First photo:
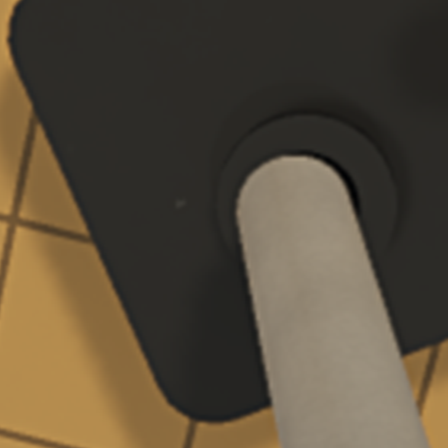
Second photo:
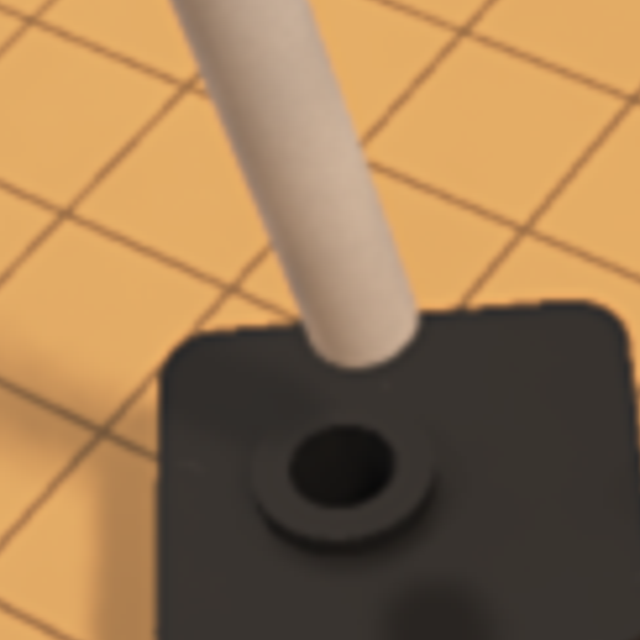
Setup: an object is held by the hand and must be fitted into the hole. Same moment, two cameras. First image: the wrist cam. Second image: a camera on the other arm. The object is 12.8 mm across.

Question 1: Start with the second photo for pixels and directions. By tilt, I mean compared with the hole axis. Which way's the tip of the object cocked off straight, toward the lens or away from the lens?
Away

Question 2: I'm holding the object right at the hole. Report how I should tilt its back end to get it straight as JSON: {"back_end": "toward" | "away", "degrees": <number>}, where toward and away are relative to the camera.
{"back_end": "away", "degrees": 3.9}

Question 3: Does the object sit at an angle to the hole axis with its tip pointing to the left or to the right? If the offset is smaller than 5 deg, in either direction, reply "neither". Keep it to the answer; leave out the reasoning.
right

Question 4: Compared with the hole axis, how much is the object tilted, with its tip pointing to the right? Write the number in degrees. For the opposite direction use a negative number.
8.1

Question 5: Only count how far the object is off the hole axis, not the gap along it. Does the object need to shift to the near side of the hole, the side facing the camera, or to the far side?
far

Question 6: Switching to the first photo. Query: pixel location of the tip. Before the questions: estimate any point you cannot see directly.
(293, 210)

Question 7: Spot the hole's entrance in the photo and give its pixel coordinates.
(306, 205)

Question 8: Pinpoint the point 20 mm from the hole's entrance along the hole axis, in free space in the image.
(299, 242)

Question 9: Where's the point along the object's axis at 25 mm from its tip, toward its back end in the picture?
(312, 285)

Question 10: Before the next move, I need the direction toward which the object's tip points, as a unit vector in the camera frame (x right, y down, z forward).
[-0.12, -0.45, 0.89]

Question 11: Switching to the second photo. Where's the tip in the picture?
(363, 320)

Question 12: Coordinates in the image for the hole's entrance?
(342, 466)

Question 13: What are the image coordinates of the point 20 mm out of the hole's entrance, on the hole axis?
(325, 359)

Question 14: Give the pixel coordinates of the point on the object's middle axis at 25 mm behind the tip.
(310, 183)

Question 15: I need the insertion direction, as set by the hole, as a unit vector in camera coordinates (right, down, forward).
[0.08, 0.59, 0.80]

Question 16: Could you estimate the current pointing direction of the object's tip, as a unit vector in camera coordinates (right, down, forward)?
[0.21, 0.51, 0.83]

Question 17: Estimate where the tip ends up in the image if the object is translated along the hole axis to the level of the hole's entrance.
(385, 474)

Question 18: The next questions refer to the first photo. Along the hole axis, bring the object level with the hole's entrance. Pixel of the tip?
(304, 161)
